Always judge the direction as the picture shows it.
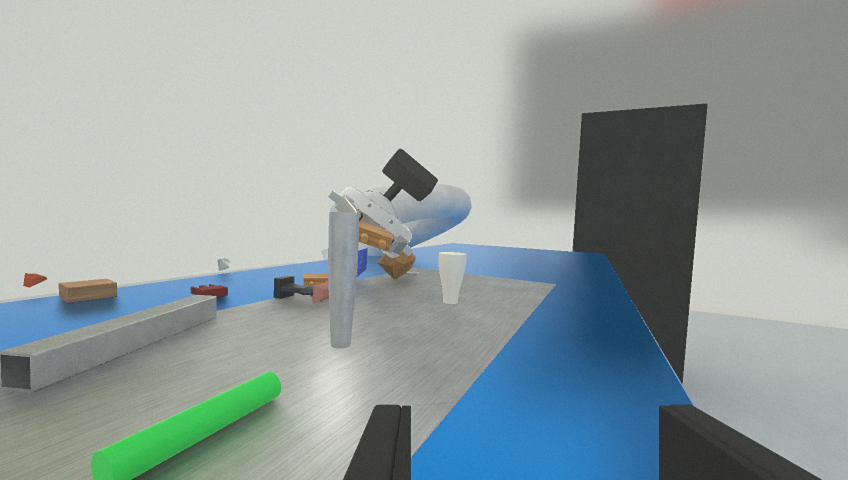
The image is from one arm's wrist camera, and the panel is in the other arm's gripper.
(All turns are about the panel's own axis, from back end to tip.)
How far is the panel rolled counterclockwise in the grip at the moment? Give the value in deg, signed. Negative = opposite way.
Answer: 16.6
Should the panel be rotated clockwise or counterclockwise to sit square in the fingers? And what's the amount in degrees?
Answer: Clockwise, 16.6°
